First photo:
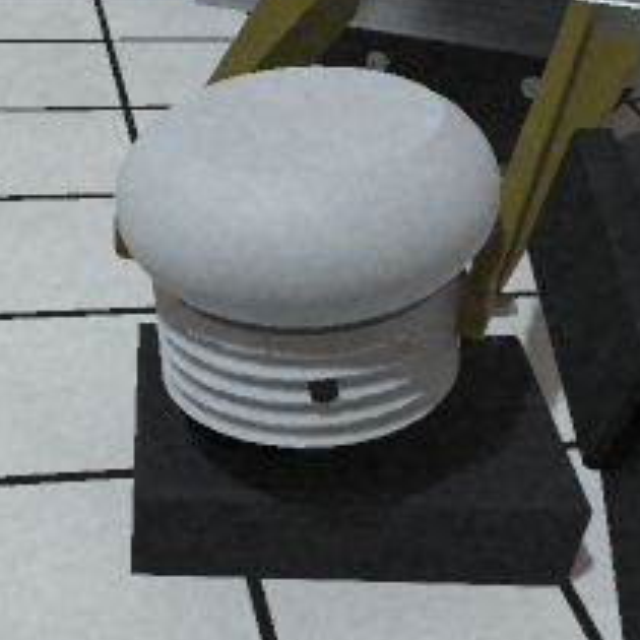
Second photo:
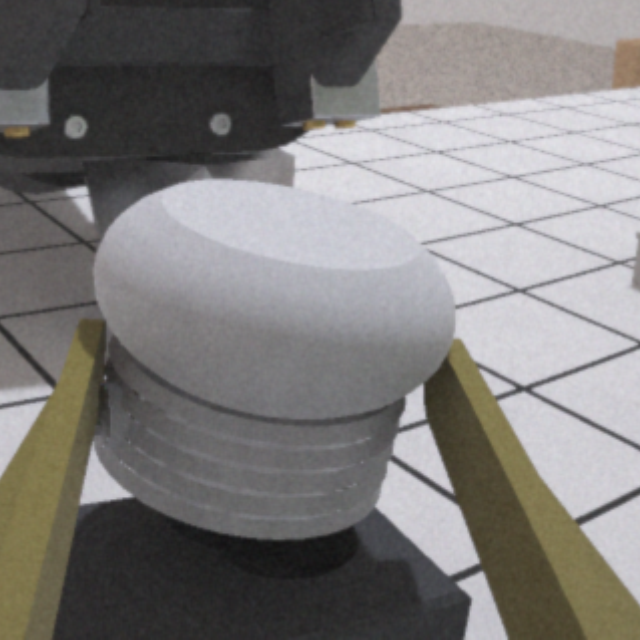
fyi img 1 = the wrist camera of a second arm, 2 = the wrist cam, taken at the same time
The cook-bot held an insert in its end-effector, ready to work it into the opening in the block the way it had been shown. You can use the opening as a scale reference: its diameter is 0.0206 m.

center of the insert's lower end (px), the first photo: (309, 411)
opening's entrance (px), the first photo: (253, 408)
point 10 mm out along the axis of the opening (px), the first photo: (259, 352)
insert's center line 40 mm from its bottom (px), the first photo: (302, 144)
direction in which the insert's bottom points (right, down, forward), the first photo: [0.09, 0.82, 0.57]
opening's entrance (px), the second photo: (285, 536)
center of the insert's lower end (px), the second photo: (225, 512)
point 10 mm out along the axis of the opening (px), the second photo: (290, 477)
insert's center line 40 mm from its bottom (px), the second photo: (285, 247)
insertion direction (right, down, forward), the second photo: [-0.03, 0.98, 0.17]
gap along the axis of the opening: 3.2 mm
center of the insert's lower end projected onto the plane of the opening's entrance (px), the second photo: (224, 530)
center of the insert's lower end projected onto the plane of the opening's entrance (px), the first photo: (306, 429)

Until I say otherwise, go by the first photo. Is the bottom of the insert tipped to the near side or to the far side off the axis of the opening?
near side

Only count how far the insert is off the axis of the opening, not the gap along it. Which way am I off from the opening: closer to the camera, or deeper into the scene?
Closer to the camera.

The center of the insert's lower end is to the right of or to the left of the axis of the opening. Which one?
right

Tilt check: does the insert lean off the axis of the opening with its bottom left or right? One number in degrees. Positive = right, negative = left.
+8

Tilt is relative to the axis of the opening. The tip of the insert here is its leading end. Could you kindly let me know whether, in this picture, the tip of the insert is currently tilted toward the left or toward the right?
The tip is tilted toward the right.
